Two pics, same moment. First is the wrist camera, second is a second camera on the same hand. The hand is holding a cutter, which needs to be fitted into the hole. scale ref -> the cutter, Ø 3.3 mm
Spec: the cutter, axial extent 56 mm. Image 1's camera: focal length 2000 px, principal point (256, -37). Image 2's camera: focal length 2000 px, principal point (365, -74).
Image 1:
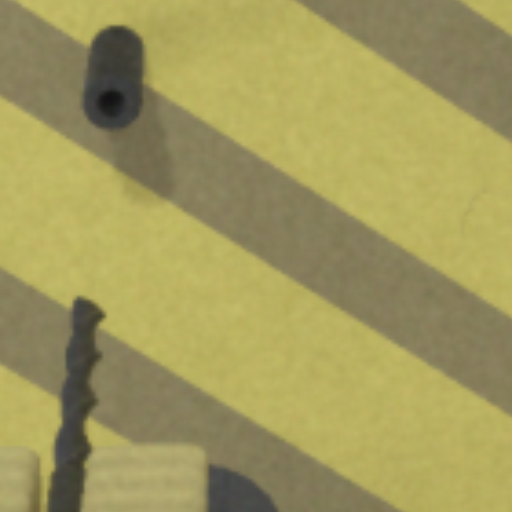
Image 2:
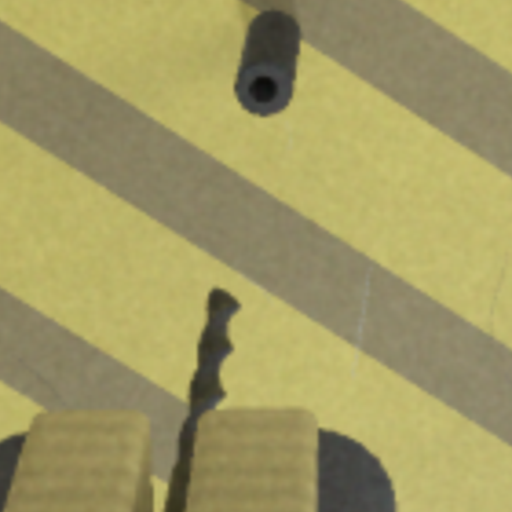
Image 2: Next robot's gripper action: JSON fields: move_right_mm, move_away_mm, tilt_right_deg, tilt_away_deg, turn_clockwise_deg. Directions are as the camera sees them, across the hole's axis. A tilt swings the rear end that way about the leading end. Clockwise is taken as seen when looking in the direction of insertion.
{"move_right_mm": -0.1, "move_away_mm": 0.0, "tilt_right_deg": 0, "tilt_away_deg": 0, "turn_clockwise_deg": 0}
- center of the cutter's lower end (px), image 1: (89, 308)
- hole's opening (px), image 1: (111, 103)
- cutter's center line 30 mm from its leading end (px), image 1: (71, 472)
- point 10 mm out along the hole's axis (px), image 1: (108, 132)
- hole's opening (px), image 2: (263, 89)
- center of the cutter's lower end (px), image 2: (225, 298)
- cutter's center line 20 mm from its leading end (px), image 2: (205, 404)
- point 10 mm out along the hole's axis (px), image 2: (258, 119)
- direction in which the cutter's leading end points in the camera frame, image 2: [0.02, -0.27, 0.96]
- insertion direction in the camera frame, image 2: [0.02, -0.26, 0.96]
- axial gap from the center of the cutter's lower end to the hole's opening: 57.0 mm
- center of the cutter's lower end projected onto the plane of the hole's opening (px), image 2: (264, 89)
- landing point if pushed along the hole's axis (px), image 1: (111, 103)
